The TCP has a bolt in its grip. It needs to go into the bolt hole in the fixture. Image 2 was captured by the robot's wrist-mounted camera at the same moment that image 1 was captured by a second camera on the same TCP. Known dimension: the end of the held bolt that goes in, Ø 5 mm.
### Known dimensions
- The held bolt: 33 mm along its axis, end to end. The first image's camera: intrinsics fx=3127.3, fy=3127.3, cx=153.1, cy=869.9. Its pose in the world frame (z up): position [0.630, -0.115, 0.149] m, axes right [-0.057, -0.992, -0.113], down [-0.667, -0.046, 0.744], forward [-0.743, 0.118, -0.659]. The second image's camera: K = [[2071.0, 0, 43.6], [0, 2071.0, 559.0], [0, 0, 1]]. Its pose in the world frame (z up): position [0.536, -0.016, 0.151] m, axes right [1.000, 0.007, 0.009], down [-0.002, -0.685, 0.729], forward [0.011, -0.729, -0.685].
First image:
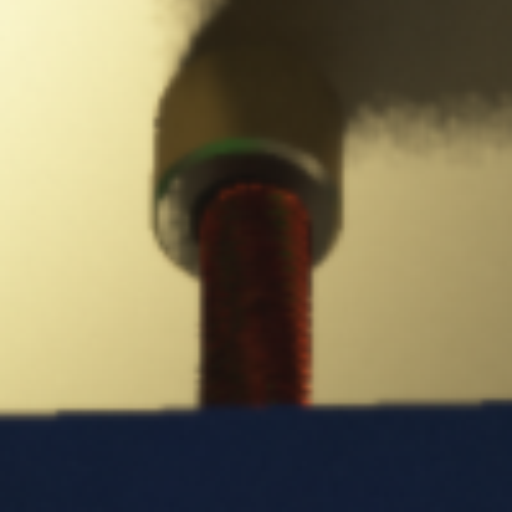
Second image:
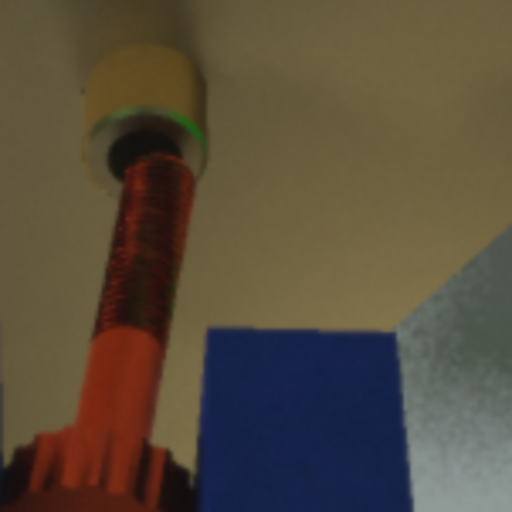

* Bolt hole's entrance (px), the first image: [246, 221]
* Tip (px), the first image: [256, 221]
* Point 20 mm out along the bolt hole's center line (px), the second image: [142, 368]
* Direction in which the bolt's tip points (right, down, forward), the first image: [0.02, -0.85, 0.53]
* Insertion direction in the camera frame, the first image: [0.04, -0.78, 0.63]
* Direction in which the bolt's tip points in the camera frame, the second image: [0.16, -0.77, 0.62]

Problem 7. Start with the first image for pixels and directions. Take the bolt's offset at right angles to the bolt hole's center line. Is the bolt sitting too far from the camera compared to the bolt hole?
No
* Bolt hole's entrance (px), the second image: [144, 159]

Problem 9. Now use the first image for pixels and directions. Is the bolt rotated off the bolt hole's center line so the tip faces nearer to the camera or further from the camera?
Nearer

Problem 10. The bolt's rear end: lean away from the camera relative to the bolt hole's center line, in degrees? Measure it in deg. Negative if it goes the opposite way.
7
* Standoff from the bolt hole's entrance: 1.4 mm
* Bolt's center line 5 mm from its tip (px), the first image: [255, 306]
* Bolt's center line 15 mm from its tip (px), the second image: [131, 333]
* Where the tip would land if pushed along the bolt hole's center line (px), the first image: [256, 201]
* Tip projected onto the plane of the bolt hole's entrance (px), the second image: [160, 166]
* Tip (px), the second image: [160, 179]

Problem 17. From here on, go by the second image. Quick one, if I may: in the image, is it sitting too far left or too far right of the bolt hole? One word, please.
right

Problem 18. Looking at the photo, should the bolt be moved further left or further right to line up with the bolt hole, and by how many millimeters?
Further left, 1.1 mm
